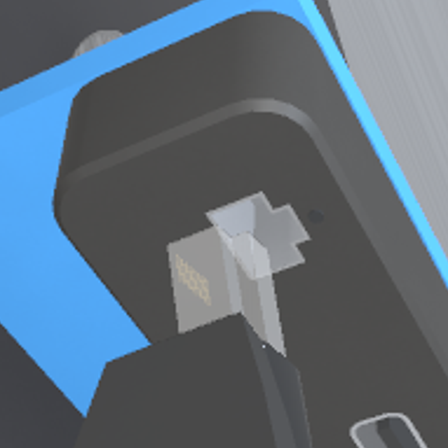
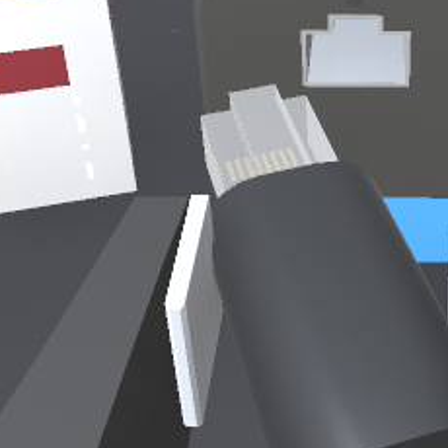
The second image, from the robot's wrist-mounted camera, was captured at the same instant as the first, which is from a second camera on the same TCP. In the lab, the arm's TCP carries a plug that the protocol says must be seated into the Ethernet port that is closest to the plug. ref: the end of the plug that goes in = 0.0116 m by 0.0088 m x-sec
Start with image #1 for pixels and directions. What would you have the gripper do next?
Tilt the plug's rear end 10° to the left and 17° toward the viewer, pivoting on its leading end. Move the plug 5 mm to the right and 9 mm away from the viewer. Then push it straight in.
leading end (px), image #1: [215, 254]
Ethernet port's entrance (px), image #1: [256, 237]
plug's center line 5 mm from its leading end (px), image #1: [221, 291]
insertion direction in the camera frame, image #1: [0.04, -0.74, 0.67]
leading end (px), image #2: [255, 128]
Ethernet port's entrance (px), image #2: [356, 59]
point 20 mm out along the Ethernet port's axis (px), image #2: [351, 163]
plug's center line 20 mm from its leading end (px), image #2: [304, 247]
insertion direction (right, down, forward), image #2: [0.00, -0.56, 0.83]
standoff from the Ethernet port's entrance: 14 mm
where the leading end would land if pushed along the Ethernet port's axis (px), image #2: [267, 56]
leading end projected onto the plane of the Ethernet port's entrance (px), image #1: [219, 178]

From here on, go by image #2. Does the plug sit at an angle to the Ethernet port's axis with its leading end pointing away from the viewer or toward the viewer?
away
